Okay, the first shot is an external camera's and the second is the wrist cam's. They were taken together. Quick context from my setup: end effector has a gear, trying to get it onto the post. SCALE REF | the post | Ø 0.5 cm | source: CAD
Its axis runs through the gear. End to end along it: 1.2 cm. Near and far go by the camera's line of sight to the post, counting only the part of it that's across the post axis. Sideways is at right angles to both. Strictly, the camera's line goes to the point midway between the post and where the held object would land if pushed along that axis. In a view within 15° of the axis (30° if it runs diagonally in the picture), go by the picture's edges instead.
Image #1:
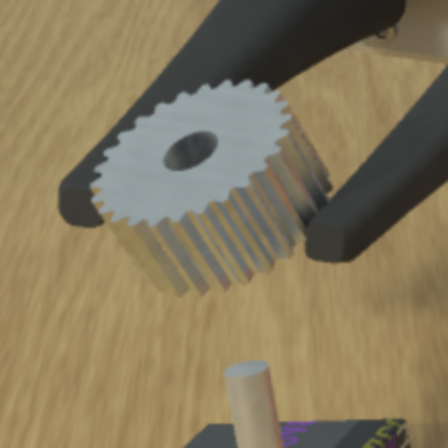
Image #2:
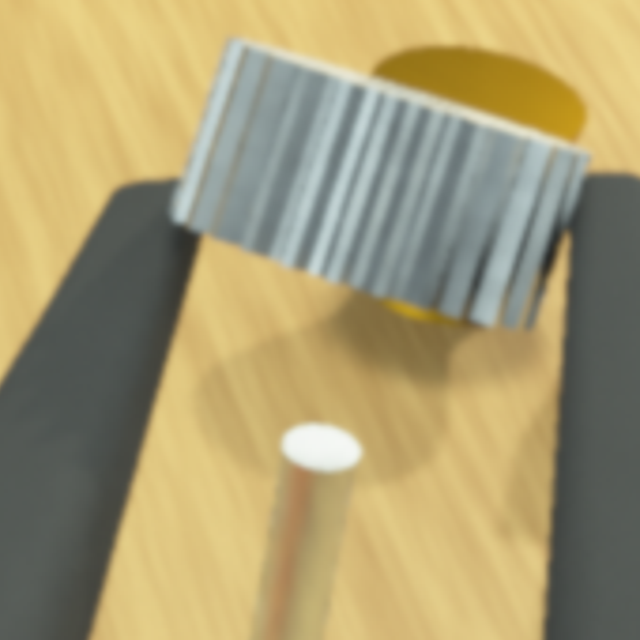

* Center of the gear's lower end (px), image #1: x=236, y=221
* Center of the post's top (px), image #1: x=246, y=368
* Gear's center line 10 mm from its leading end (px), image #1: x=197, y=160
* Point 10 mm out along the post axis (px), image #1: x=231, y=288
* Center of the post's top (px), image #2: x=321, y=447
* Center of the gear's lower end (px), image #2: x=354, y=271
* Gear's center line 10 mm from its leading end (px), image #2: x=404, y=119
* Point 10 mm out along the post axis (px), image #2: x=344, y=320
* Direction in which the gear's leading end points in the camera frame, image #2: [-0.31, 0.95, -0.01]
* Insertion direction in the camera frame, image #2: [-0.22, 0.87, 0.44]
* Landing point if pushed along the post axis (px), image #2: x=314, y=487
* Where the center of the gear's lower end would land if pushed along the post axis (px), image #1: x=260, y=353
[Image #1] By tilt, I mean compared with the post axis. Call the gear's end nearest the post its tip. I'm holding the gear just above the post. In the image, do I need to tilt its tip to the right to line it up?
No
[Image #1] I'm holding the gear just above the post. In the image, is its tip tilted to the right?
Yes
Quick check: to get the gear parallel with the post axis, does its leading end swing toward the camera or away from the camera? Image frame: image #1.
Toward
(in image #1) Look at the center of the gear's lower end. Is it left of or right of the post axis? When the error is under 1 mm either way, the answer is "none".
Right
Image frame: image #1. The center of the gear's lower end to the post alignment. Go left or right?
Left
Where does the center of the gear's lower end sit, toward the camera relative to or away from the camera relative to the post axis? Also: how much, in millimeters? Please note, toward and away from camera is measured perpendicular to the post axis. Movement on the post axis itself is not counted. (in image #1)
4.3 mm away
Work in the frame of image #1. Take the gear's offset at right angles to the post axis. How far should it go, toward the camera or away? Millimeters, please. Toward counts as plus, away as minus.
+4.3 mm
